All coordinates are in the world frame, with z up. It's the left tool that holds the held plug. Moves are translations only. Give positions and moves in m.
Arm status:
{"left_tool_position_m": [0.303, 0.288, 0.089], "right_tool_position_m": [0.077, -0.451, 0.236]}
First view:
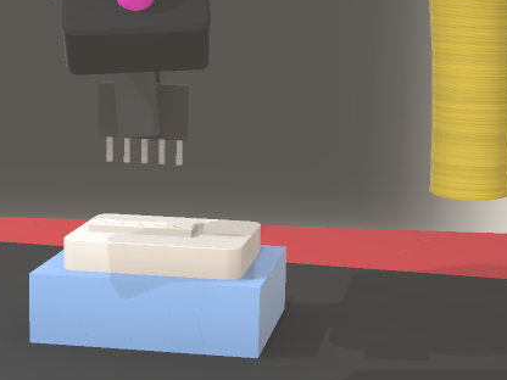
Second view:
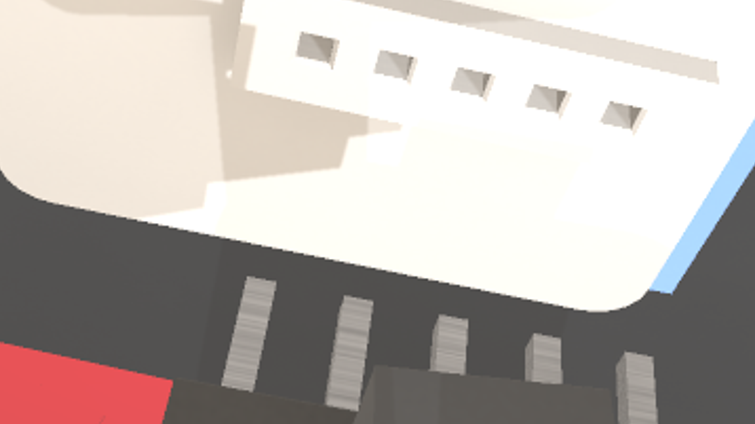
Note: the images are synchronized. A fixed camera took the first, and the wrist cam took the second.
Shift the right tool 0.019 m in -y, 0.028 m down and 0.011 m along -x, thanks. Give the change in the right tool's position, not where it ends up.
[-0.011, -0.019, -0.028]
